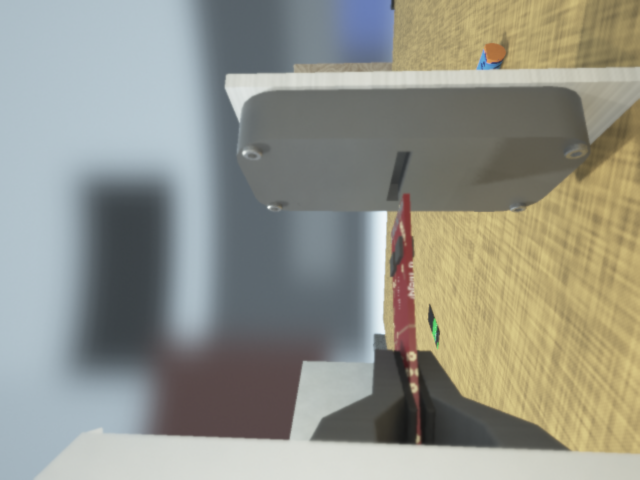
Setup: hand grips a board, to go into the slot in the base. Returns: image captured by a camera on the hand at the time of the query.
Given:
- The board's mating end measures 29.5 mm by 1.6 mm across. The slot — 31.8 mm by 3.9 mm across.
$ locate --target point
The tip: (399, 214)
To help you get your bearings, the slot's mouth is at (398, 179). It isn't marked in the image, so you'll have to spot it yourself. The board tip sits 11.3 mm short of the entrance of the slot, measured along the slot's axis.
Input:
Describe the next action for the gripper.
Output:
It's lined up and straight, so push it straight in.
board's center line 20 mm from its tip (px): (401, 285)
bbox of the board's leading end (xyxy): [391, 192, 409, 232]
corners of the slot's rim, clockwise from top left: (397, 151), (413, 151), (398, 200), (386, 200)
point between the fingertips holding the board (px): (402, 375)
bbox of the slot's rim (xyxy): [386, 151, 413, 200]
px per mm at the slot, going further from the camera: 1.5
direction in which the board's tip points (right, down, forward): [0.03, -0.95, 0.31]
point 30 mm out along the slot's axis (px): (401, 280)
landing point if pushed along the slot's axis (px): (398, 178)
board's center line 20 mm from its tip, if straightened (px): (401, 285)
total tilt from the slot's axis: 0°
